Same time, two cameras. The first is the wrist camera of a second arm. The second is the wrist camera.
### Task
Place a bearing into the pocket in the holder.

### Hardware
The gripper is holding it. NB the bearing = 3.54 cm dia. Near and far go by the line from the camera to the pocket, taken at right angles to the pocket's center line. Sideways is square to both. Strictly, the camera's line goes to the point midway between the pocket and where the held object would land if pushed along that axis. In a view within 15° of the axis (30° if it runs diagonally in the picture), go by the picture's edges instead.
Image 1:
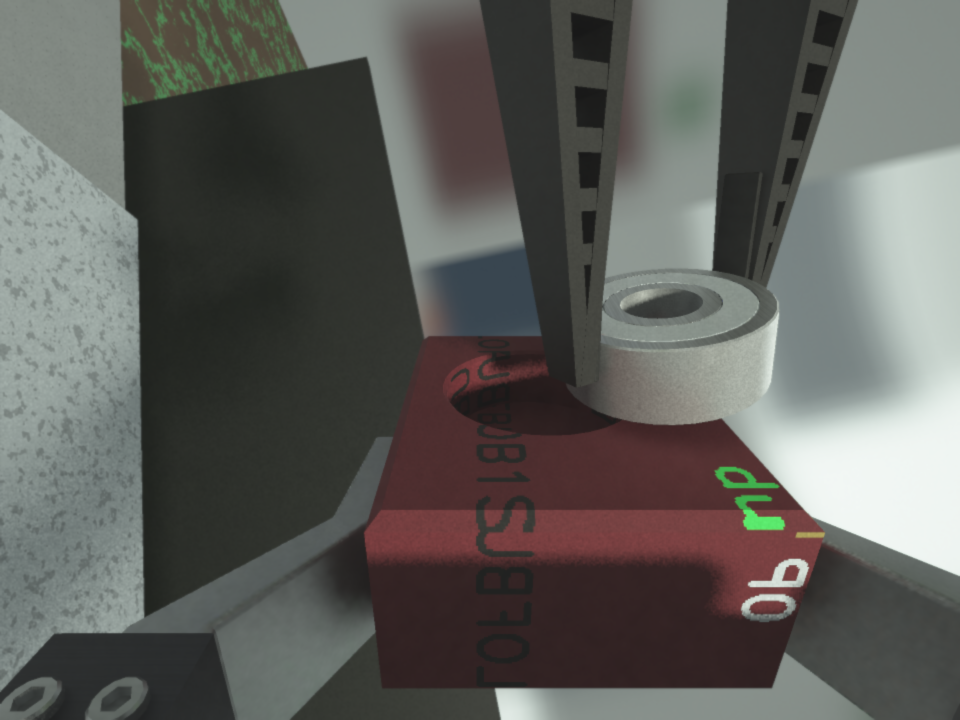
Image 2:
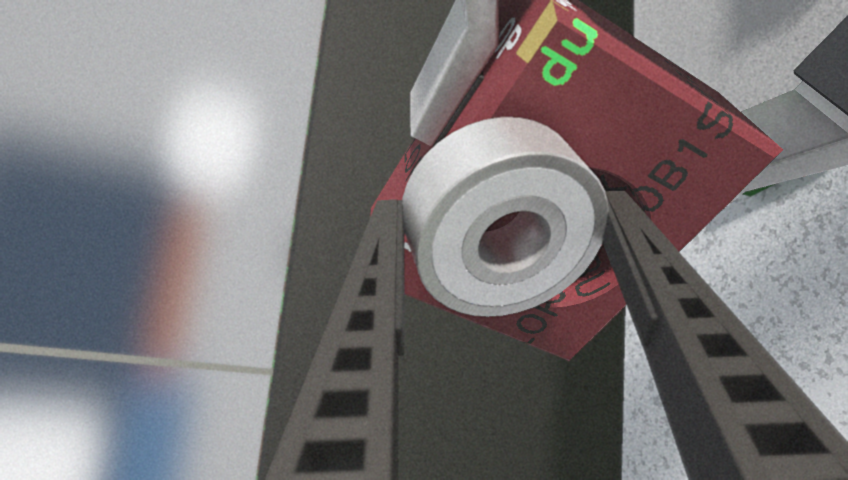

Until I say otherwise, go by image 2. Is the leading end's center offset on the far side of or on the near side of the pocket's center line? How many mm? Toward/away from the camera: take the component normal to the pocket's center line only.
Near side, 19.1 mm

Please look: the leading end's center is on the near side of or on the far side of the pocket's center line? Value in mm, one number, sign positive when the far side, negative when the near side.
-19.1

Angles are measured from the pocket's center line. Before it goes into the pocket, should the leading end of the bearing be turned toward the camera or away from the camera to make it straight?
away

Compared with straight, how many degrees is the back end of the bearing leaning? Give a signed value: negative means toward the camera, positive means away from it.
+4.3°

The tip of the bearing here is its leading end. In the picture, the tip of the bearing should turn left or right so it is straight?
right

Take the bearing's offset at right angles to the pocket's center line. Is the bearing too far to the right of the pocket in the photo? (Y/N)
N

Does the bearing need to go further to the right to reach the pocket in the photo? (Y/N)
Y
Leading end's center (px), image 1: [660, 368]
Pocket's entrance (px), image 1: [538, 385]
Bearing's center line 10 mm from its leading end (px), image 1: [660, 318]
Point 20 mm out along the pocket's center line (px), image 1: [543, 285]
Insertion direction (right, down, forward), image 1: [0.00, 0.92, 0.39]
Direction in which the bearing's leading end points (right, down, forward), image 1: [0.16, 0.88, 0.45]
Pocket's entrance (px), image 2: [563, 243]
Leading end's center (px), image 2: [491, 202]
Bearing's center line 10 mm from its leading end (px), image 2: [508, 232]
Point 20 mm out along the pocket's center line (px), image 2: [588, 306]
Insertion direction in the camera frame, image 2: [-0.04, -0.59, 0.81]
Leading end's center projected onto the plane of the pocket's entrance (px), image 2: [488, 188]
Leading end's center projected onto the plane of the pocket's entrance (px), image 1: [656, 393]
